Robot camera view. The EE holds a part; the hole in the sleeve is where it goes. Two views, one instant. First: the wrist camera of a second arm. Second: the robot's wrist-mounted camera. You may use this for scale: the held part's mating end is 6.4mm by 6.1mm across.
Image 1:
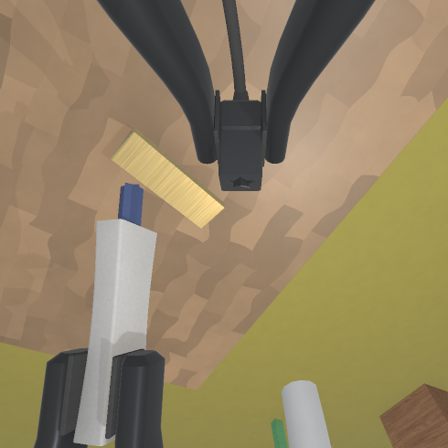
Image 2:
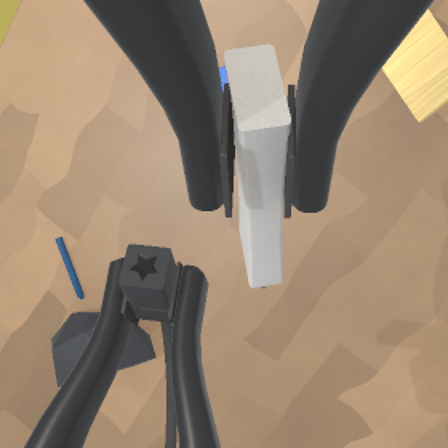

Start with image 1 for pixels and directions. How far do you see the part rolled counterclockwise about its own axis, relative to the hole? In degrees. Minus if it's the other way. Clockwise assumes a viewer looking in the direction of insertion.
17
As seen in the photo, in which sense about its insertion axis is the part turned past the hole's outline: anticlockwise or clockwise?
anticlockwise
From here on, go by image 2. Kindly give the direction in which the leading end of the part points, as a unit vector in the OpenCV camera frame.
[0.02, 0.38, 0.92]
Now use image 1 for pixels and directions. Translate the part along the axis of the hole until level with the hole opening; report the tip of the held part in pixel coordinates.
(132, 182)
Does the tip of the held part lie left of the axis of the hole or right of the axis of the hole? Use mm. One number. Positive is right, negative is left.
-31.0
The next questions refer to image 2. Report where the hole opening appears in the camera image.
(145, 266)
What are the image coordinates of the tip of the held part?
(261, 278)
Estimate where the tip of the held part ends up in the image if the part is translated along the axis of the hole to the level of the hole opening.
(262, 280)
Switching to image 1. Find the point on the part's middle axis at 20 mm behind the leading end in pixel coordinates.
(126, 254)
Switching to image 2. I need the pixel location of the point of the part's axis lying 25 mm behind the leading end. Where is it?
(260, 225)
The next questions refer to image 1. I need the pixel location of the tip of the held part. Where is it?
(132, 186)
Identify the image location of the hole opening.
(240, 183)
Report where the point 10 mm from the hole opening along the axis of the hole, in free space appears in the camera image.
(240, 215)
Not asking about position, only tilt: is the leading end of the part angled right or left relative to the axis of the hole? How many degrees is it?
0 degrees
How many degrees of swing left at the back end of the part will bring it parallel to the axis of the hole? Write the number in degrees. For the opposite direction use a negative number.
0
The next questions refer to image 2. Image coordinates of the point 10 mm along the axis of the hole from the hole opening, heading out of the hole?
(136, 247)
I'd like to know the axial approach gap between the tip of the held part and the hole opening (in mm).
1.1
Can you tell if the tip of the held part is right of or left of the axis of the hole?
Right
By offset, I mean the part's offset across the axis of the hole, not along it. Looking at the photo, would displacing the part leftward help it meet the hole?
Yes
